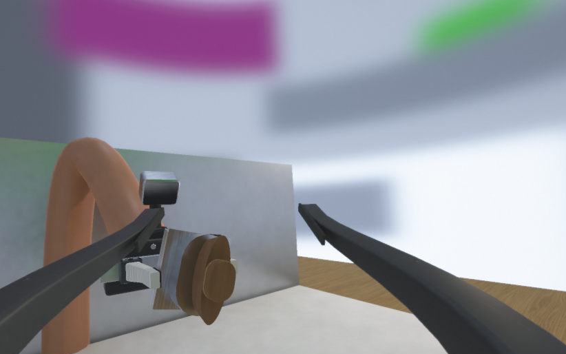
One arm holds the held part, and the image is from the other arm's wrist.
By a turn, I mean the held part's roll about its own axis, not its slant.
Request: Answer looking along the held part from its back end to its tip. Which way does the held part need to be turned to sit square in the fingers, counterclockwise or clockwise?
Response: clockwise

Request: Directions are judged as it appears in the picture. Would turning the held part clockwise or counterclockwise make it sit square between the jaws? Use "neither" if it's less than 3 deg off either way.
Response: counterclockwise

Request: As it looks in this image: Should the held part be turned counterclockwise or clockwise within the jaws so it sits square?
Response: counterclockwise
